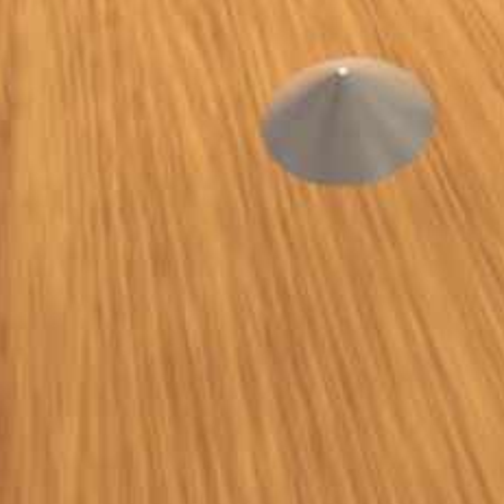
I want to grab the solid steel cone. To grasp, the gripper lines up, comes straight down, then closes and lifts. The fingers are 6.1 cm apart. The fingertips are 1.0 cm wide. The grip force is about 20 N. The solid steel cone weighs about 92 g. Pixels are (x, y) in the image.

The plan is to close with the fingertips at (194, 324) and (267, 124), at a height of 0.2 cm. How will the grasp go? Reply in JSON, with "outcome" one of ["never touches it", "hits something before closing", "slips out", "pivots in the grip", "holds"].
{"outcome": "hits something before closing"}
